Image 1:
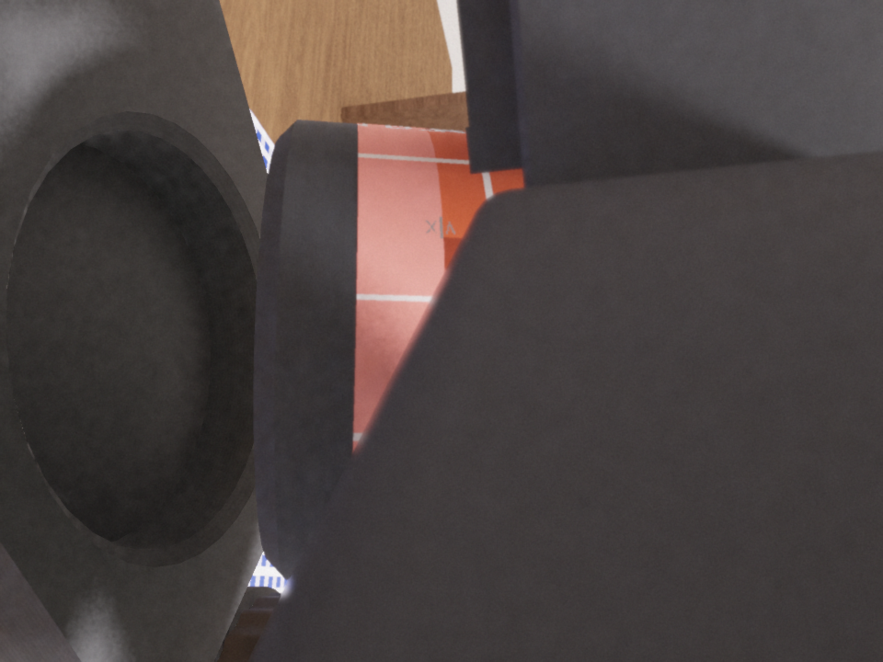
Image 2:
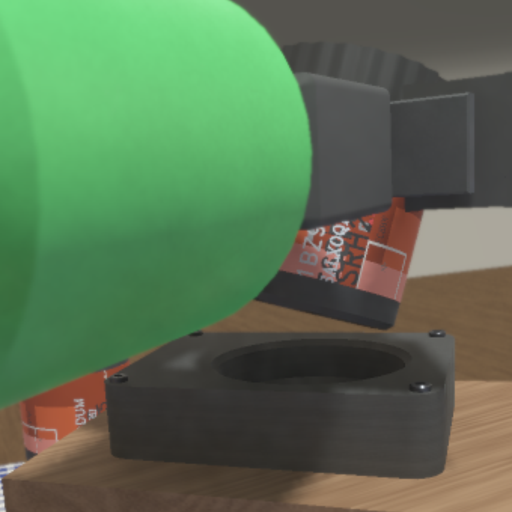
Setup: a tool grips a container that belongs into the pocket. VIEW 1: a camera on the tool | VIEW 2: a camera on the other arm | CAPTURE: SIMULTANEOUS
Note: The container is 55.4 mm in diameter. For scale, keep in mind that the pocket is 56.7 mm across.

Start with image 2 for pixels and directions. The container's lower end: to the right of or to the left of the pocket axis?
left

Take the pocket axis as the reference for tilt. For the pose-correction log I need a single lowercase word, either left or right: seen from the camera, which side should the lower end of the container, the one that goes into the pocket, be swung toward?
right

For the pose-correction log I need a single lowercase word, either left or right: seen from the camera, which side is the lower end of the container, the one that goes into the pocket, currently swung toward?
left

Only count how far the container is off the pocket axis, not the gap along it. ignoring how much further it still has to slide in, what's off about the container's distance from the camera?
it's too close

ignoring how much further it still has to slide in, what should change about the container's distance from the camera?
make it farther

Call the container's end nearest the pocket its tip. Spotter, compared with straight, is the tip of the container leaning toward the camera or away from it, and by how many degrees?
Toward the camera, 11°

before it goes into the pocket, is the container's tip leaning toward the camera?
yes
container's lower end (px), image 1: (281, 347)
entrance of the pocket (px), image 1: (188, 337)
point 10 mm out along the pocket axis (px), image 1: (254, 332)
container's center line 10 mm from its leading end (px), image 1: (360, 348)
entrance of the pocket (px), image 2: (309, 359)
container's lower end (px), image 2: (298, 310)
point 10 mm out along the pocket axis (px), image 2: (307, 327)
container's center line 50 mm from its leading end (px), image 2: (340, 144)
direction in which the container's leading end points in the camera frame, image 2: [-0.24, 0.97, 0.05]
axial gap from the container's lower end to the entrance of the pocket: 16 mm
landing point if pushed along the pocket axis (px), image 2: (301, 363)
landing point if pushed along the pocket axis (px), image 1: (163, 354)

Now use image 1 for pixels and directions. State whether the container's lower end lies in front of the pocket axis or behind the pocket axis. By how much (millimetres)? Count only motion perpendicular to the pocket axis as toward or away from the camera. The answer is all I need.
in front, 6 mm
